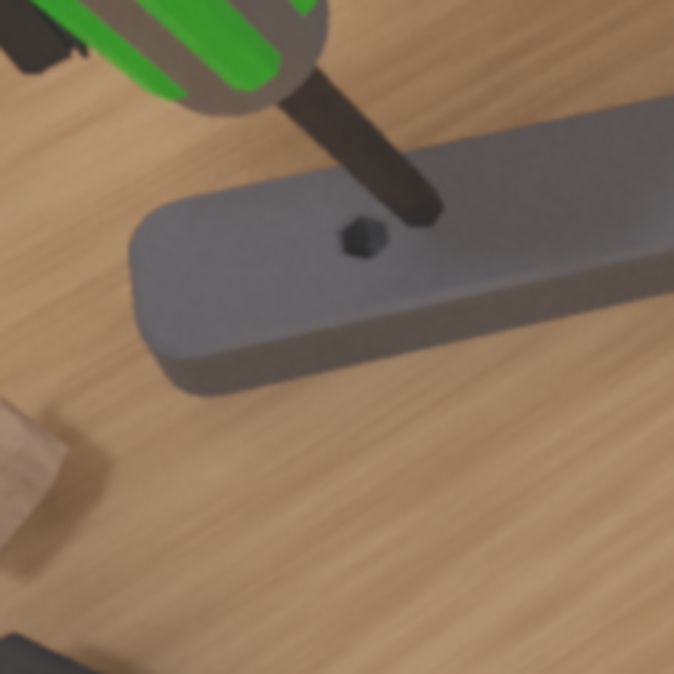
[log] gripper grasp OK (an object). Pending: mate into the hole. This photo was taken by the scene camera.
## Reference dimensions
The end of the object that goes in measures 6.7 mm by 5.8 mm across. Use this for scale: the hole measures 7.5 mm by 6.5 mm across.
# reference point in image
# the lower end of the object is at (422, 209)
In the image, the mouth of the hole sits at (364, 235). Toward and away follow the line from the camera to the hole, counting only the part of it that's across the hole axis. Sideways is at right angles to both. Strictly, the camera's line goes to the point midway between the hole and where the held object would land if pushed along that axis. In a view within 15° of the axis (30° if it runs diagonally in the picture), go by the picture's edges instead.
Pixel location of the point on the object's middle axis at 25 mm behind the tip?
(363, 151)
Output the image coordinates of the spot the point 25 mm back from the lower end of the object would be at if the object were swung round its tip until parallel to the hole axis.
(394, 114)
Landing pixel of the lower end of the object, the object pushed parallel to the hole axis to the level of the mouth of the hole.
(430, 233)
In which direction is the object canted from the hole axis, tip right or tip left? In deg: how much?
Right, 12°
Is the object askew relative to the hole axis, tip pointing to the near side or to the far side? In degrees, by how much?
Far side, 8°
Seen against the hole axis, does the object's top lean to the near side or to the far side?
Near side
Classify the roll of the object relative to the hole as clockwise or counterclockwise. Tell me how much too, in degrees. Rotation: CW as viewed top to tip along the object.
Counterclockwise, 12°
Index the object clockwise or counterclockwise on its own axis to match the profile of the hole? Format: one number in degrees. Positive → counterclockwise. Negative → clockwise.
-12
